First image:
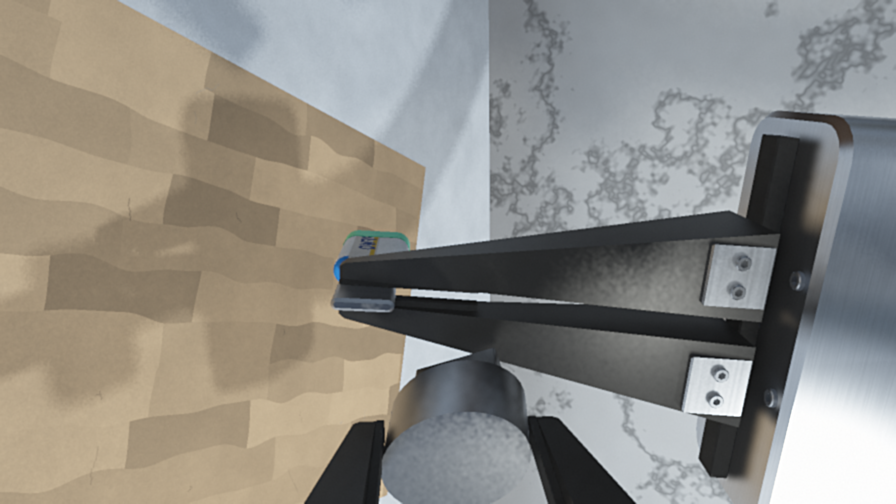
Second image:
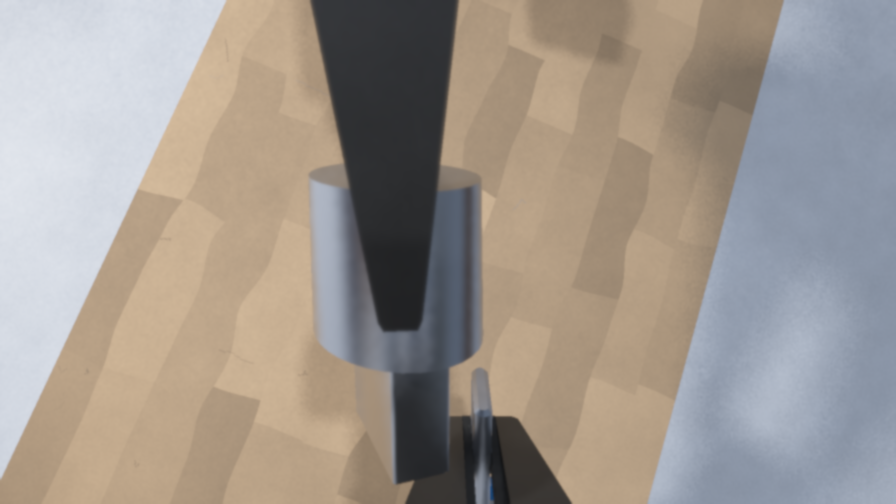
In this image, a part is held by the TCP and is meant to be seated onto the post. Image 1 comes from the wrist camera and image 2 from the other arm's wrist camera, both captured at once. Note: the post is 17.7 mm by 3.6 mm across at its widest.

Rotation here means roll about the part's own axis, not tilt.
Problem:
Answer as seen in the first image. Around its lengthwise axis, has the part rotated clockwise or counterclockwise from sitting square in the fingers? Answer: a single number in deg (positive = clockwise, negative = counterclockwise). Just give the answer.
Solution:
-17.8

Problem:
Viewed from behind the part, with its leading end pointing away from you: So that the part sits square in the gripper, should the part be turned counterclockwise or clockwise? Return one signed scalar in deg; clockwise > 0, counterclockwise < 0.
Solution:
+17.8

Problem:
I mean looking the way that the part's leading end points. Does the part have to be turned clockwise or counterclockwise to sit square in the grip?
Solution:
clockwise

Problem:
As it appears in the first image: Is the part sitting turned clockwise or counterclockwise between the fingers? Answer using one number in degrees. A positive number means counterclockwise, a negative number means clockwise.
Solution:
+17.8

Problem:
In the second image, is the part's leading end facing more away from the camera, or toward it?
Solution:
away
